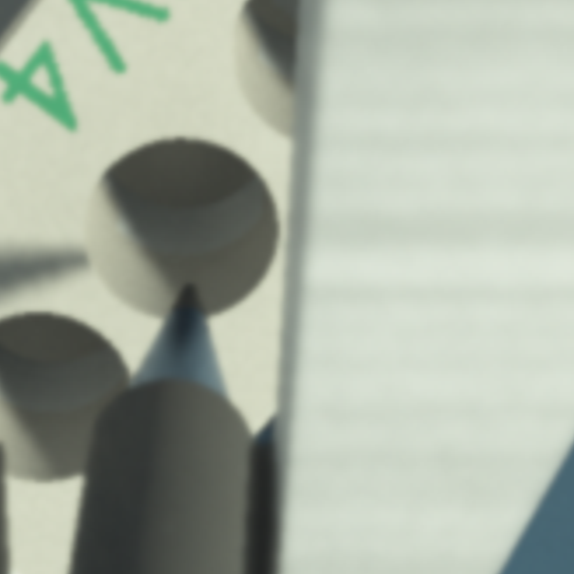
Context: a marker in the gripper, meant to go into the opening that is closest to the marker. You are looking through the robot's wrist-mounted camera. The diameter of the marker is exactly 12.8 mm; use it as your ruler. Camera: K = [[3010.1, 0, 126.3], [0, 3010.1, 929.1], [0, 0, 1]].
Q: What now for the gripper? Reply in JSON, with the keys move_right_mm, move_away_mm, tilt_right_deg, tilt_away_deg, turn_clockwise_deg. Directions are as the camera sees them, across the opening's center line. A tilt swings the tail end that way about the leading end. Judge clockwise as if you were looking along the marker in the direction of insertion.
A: {"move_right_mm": -0.9, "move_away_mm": -0.8, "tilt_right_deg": 2, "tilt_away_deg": 0, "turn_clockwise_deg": 0}
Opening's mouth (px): (181, 231)
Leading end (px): (190, 289)
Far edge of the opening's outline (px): (179, 321)
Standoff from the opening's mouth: 10 mm
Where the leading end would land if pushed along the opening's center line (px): (191, 239)
